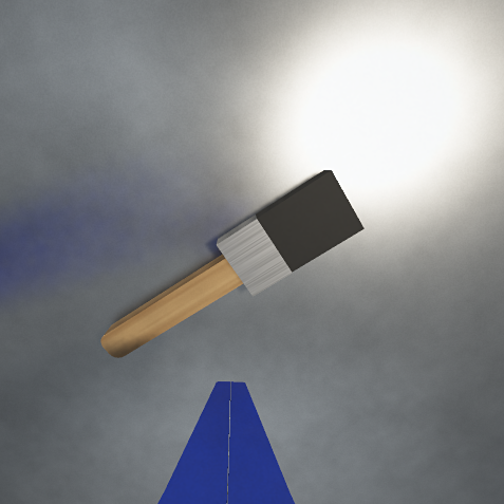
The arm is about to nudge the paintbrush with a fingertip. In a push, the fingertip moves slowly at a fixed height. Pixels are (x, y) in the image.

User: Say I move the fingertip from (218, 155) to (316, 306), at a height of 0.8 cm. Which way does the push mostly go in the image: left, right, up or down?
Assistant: down

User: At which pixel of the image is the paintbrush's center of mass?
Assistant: (236, 266)

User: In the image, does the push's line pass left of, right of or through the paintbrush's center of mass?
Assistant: Right of it

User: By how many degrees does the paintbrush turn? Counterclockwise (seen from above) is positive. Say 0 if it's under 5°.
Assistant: -42
